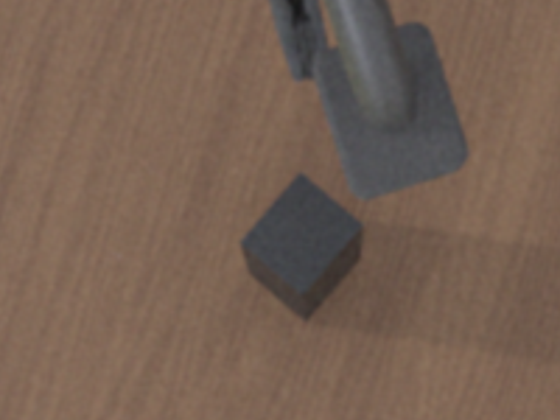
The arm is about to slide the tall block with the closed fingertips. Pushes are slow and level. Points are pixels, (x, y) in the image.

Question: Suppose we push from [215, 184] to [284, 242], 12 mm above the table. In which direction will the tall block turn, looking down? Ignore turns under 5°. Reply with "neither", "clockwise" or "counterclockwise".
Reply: neither
